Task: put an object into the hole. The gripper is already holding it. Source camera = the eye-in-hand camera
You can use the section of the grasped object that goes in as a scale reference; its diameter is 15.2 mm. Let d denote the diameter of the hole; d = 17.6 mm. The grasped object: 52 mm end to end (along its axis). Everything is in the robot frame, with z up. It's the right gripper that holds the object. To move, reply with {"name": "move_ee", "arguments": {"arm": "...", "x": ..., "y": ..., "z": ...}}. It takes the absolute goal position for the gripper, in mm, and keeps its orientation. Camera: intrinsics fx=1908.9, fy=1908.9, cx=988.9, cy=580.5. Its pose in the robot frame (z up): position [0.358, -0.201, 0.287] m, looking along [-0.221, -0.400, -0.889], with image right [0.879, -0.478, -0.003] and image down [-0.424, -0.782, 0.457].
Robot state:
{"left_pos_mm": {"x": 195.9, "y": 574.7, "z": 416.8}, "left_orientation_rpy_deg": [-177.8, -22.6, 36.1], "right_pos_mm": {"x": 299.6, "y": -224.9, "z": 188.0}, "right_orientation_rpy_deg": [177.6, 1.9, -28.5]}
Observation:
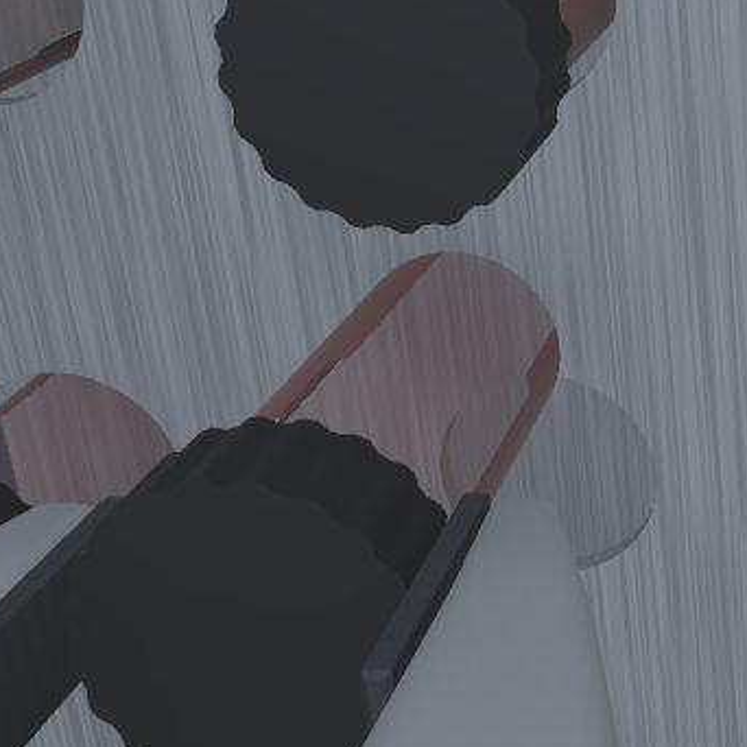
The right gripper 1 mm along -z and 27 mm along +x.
{"name": "move_ee", "arguments": {"arm": "right", "x": 326.6, "y": -224.9, "z": 187.0}}
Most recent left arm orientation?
[-177.8, -22.6, 36.1]
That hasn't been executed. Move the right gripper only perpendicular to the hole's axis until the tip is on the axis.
{"name": "move_ee", "arguments": {"arm": "right", "x": 298.0, "y": -237.9, "z": 188.0}}
